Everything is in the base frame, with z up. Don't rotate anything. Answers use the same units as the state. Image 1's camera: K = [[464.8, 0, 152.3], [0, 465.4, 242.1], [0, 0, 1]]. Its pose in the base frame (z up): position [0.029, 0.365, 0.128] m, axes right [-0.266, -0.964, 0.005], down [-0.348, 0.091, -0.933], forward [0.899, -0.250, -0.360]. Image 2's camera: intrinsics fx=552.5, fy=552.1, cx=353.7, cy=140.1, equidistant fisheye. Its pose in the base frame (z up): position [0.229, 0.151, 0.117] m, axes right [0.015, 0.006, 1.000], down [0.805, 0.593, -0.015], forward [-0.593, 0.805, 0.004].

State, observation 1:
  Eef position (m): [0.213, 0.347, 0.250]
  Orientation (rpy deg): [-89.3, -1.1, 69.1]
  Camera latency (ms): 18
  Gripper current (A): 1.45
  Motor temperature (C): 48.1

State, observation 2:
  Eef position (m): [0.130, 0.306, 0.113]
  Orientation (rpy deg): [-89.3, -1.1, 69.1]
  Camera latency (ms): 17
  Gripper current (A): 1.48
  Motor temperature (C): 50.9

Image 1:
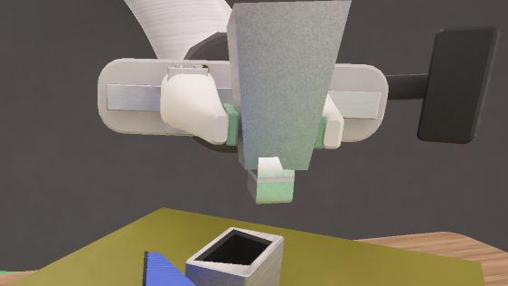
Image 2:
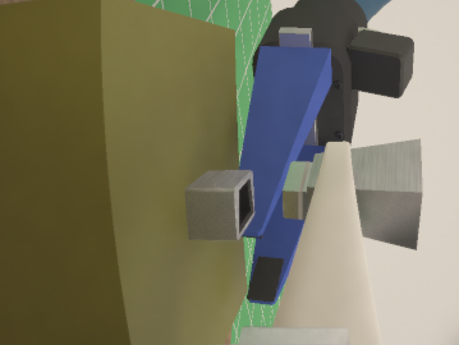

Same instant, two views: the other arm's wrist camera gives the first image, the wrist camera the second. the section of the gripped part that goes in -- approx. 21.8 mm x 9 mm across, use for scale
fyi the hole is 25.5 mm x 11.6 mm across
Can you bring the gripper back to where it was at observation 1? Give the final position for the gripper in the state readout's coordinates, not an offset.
[0.213, 0.347, 0.250]
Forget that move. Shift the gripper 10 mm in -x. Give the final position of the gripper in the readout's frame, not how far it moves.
[0.120, 0.306, 0.113]
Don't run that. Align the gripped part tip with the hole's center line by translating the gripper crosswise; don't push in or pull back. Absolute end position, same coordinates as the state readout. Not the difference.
[0.133, 0.312, 0.113]
